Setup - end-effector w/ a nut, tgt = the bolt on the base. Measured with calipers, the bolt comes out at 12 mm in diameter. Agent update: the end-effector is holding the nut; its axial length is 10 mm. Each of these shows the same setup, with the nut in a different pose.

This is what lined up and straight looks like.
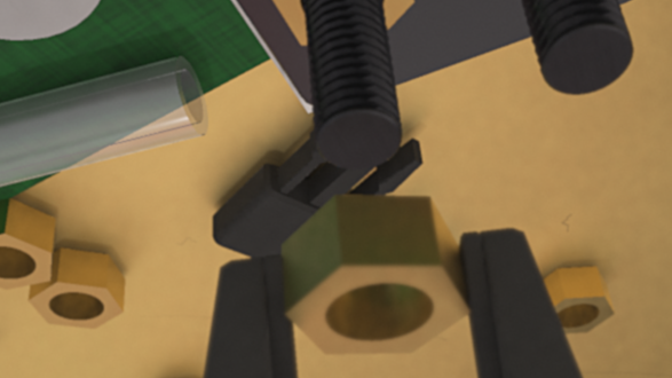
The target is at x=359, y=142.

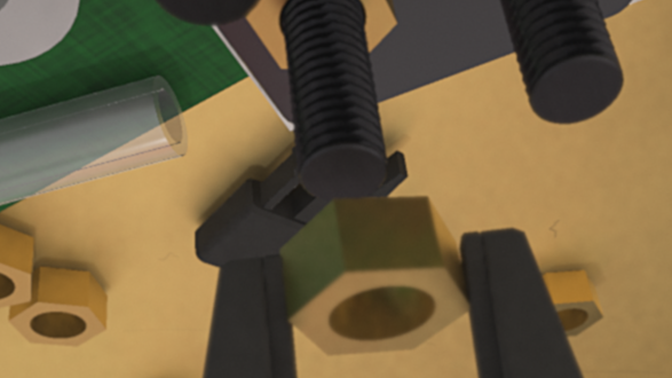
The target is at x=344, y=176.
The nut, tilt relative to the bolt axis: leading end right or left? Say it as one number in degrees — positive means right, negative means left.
-2

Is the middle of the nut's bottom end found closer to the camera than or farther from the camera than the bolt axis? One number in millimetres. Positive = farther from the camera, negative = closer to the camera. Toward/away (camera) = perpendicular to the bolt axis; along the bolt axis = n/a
0
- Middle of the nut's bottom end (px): x=369, y=243
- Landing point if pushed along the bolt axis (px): x=359, y=173
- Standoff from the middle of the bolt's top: 11 mm

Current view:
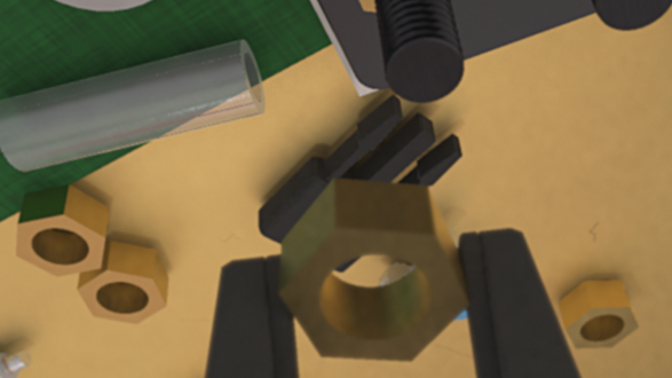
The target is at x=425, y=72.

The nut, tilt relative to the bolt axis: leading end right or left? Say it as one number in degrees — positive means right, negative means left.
0

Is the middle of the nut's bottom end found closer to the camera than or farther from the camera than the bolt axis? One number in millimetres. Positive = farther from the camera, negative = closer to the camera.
0
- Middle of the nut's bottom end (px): x=371, y=246
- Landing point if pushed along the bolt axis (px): x=354, y=84
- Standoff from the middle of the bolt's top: 32 mm

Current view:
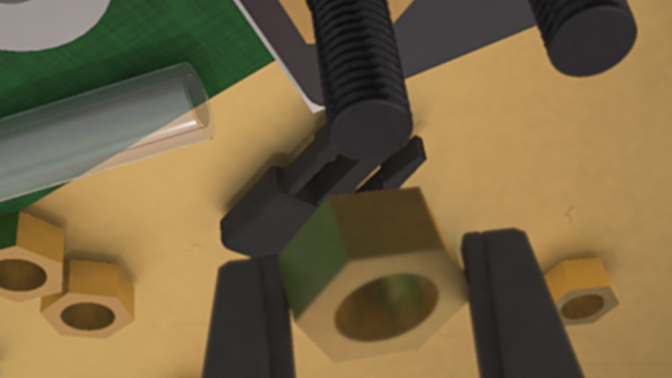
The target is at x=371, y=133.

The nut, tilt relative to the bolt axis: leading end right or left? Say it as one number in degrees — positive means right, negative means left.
-8

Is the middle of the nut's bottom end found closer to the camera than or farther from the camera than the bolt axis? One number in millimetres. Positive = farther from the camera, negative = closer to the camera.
-1
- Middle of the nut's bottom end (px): x=364, y=245
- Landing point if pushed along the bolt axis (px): x=345, y=132
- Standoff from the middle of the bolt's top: 19 mm

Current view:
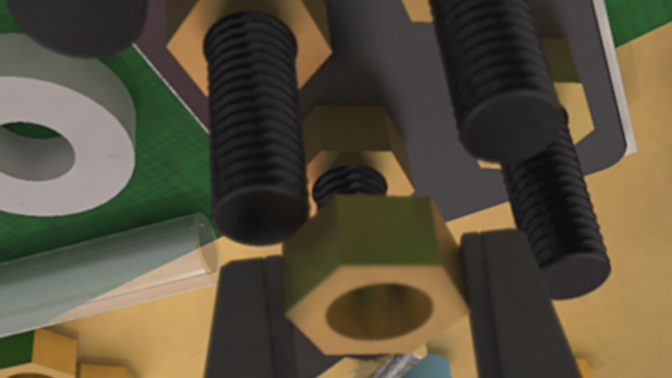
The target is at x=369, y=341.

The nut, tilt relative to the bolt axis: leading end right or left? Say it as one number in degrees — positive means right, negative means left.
1

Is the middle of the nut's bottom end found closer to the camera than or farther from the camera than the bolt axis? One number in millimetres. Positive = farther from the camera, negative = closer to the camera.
-27
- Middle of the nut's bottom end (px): x=371, y=243
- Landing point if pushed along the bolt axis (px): x=370, y=233
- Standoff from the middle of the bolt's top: 2 mm

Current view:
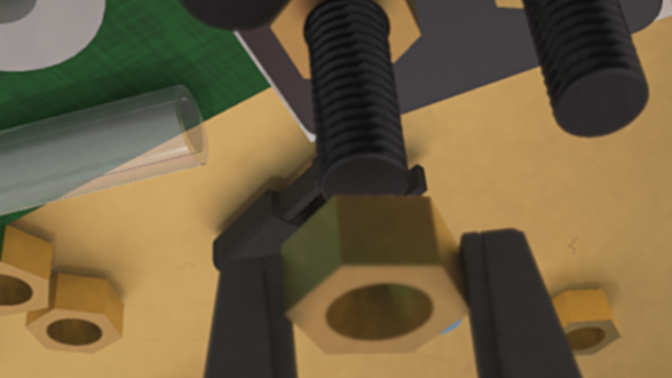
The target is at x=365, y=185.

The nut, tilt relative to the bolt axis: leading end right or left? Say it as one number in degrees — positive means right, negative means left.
0

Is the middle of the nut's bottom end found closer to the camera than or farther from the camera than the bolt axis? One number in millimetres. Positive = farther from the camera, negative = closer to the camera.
0
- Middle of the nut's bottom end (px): x=371, y=243
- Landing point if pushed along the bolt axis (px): x=364, y=185
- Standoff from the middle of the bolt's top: 9 mm

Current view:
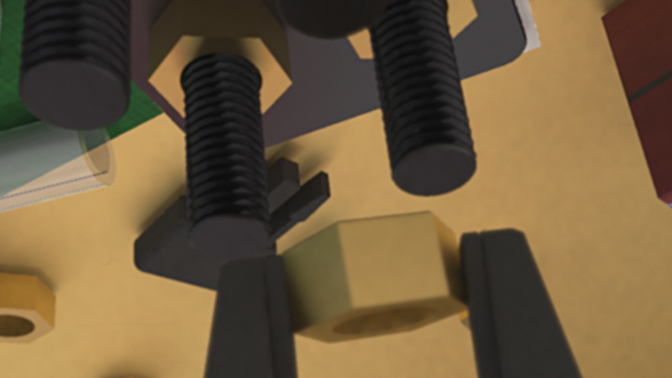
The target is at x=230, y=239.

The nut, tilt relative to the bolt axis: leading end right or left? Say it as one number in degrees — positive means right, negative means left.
-4

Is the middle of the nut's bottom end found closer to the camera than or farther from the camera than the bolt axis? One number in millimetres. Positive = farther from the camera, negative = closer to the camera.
-16
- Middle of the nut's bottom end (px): x=369, y=241
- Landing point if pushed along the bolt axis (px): x=359, y=162
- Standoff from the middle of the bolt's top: 12 mm

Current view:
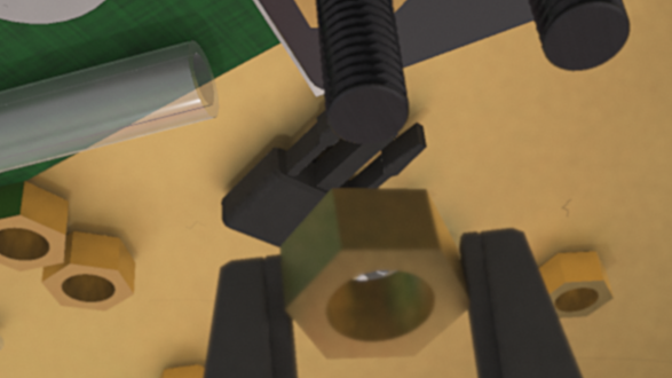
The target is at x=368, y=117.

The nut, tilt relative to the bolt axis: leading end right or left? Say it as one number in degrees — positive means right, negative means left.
-3

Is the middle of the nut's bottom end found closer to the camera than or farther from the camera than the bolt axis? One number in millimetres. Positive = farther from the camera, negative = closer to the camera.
-2
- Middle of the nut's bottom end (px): x=369, y=245
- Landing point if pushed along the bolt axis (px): x=353, y=107
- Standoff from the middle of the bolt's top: 23 mm
